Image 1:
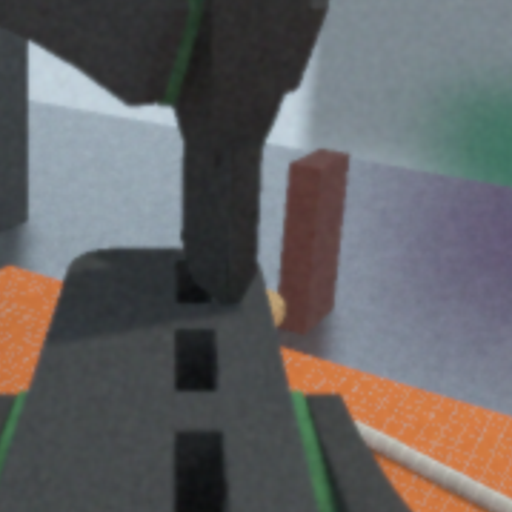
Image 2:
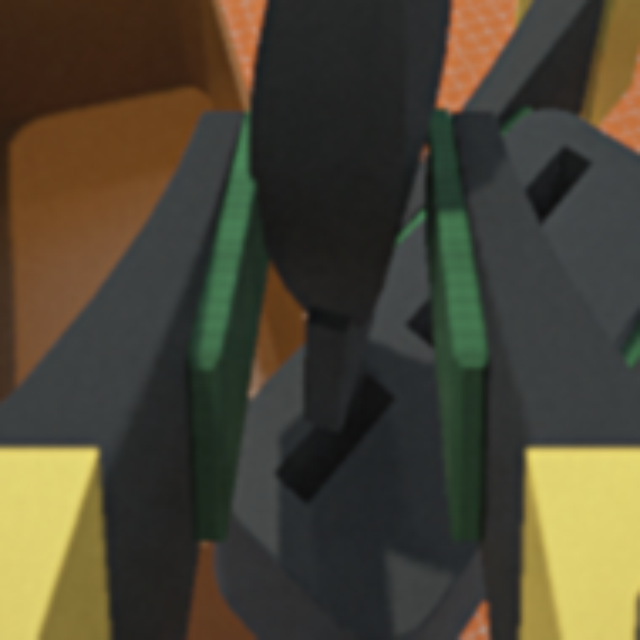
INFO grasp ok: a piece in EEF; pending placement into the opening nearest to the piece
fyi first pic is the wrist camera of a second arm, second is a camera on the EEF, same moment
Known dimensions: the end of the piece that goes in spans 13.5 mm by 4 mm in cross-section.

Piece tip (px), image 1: [216, 290]
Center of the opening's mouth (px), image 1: [193, 280]
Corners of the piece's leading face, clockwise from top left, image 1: [191, 279], [210, 276], [241, 302], [222, 305]
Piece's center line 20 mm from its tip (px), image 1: [221, 135]
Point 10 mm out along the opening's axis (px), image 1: [193, 207]
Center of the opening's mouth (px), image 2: [336, 434]
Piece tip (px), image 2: [339, 388]
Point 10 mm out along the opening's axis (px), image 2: [341, 378]
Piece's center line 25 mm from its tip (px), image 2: [348, 233]
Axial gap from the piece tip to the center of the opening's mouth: 0 mm
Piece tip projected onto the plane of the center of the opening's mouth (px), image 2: [339, 390]
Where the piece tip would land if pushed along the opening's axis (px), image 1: [216, 291]
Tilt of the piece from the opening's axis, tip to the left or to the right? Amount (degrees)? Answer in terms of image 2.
1 degree right
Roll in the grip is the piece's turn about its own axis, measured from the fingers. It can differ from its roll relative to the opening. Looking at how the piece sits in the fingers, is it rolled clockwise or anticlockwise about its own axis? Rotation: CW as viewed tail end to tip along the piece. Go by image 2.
Clockwise
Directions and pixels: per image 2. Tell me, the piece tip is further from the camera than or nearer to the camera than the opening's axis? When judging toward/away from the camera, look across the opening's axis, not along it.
Further
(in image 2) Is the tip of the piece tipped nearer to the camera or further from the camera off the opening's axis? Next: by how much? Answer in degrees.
1 degree nearer
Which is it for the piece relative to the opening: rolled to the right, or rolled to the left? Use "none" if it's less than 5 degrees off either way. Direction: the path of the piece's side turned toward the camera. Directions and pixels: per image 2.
Right
